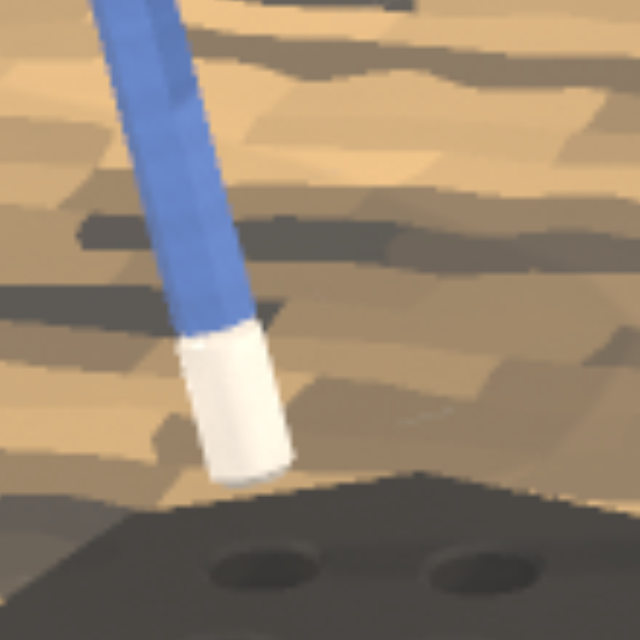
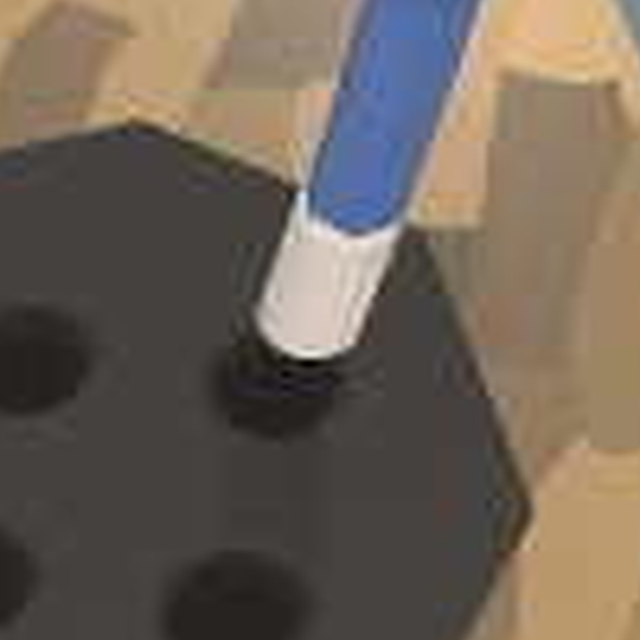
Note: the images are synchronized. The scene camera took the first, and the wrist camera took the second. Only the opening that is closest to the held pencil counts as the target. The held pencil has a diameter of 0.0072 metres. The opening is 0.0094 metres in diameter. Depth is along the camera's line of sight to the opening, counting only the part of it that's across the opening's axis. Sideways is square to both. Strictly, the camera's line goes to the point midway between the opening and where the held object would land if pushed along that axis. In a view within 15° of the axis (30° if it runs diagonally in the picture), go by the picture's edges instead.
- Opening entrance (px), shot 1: (263, 564)
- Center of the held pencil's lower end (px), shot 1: (255, 478)
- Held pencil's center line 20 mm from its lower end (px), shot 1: (197, 250)
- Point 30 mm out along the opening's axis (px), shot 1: (242, 231)
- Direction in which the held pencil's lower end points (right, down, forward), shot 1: [0.24, 0.95, 0.17]
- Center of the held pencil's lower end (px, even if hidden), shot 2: (305, 327)
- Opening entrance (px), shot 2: (276, 377)
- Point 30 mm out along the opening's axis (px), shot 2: (311, 161)
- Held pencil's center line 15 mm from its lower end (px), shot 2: (360, 184)
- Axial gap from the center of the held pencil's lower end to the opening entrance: 7.2 mm
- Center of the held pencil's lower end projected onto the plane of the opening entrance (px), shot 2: (297, 372)
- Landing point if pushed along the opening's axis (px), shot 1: (260, 557)
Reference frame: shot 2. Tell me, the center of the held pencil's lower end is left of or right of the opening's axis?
Right
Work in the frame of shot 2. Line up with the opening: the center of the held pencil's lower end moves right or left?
Left
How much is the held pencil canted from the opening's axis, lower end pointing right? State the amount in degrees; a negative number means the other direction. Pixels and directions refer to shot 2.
-7
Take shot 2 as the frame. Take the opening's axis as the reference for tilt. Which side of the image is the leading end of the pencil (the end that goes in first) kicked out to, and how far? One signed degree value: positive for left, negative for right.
7°
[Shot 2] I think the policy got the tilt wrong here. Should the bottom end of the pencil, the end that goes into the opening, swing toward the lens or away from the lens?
away
